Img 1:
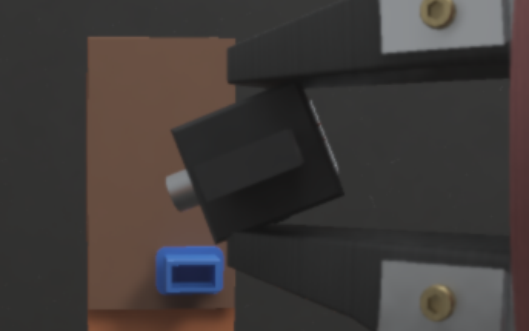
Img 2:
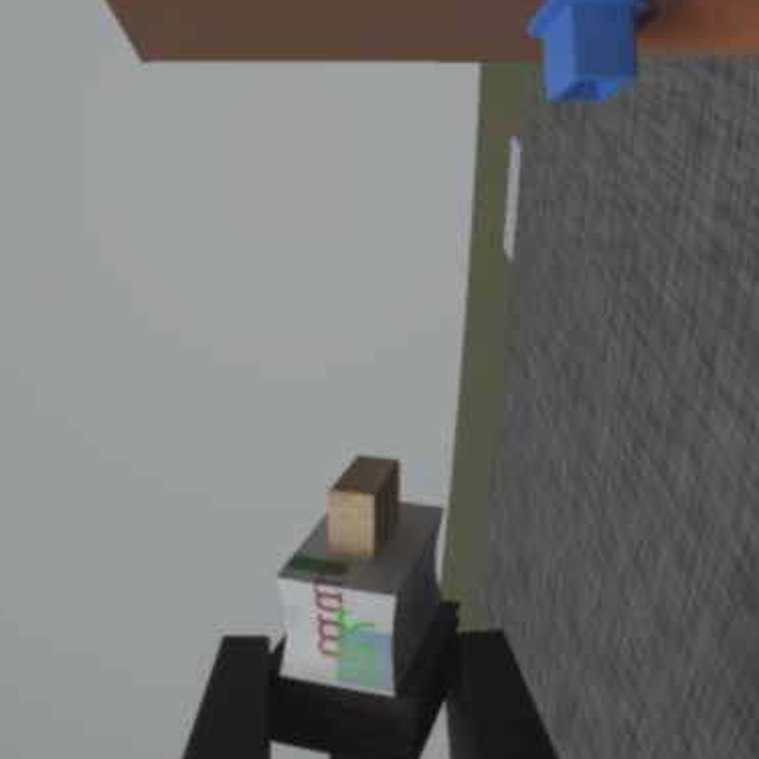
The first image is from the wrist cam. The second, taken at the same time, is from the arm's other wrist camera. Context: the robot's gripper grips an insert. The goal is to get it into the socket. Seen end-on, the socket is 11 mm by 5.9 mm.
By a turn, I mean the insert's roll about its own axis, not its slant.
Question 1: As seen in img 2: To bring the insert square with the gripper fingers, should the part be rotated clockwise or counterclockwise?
Counterclockwise
